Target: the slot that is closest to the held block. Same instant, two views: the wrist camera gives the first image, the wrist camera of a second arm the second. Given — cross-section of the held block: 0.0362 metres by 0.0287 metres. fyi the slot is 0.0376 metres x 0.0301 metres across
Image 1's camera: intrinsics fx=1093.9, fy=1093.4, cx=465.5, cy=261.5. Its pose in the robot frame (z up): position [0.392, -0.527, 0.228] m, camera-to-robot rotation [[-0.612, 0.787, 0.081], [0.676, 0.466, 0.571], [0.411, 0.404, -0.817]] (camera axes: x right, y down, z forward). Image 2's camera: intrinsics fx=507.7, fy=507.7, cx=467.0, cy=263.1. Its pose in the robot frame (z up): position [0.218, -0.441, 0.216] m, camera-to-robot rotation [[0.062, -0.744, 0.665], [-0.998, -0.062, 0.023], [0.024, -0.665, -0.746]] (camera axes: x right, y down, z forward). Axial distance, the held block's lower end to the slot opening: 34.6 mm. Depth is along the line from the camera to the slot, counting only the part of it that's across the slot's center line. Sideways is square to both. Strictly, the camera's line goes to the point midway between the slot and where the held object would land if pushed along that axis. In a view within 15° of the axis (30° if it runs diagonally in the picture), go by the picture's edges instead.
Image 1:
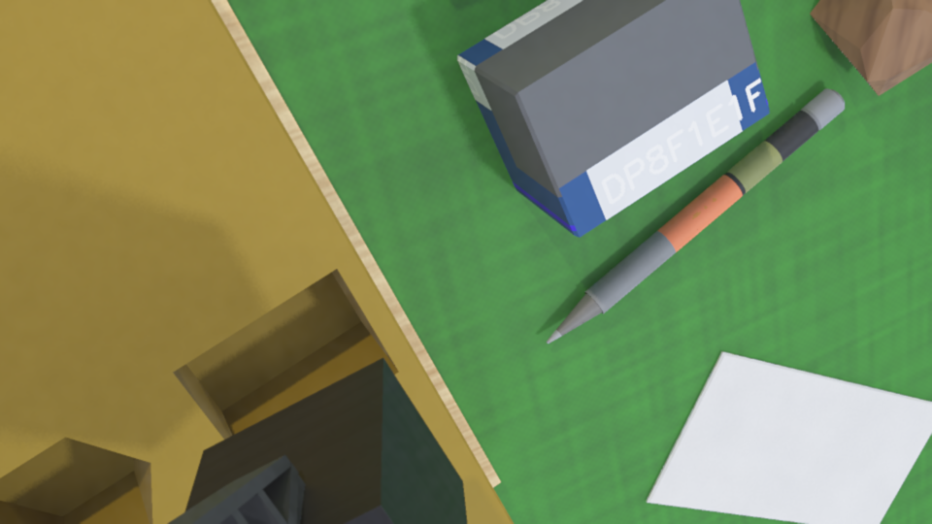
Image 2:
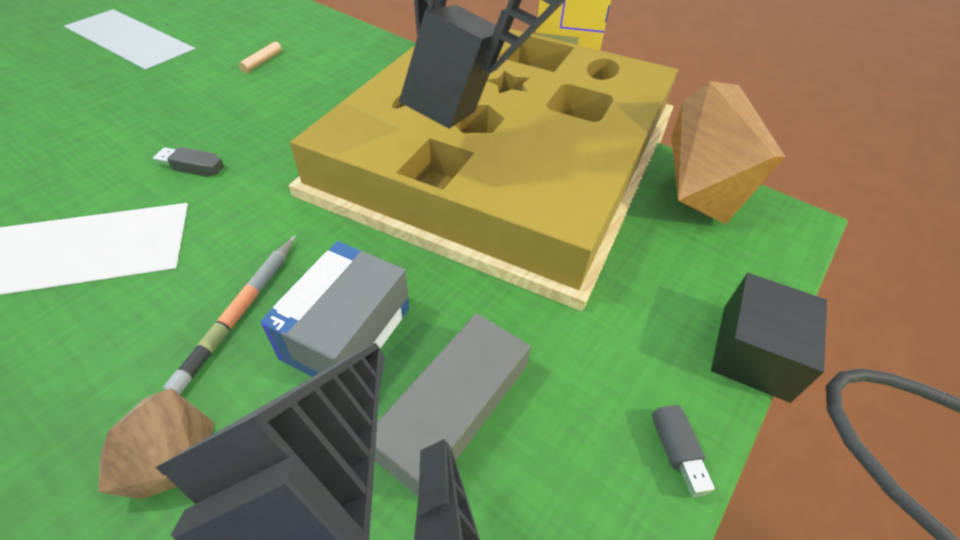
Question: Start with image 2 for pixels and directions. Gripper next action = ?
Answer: Swing the held block's tail end 19.4° left and 8.6° closer to the camera, pivoting on its leading end. Turn it 2.8° clockwise, as seen from its tail end. Shift the held block 2.1 mm left and 0.6 mm closer to the camera. Then guide it straight in.

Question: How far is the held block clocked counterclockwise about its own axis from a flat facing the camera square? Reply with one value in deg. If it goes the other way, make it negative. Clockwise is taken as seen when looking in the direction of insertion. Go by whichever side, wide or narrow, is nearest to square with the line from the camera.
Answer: -17.7
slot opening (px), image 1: [291, 372]
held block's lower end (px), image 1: [335, 465]
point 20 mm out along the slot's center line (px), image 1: [321, 423]
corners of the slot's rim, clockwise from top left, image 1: [172, 372], [337, 268], [398, 371], [248, 470]
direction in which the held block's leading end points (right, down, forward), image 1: [-0.06, -0.37, 0.93]
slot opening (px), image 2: [436, 162]
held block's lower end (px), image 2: [438, 107]
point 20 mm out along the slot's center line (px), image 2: [435, 132]
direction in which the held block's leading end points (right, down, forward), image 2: [-0.35, 0.73, 0.58]
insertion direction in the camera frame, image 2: [-0.02, 0.67, 0.75]
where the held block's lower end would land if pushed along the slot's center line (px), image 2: [439, 161]
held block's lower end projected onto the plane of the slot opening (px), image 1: [281, 371]

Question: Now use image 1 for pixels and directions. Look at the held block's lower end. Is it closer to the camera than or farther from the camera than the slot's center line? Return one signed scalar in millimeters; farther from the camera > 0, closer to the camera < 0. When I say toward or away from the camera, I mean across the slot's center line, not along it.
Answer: -1.4

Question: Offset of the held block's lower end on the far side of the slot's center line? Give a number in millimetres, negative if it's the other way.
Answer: -1.4
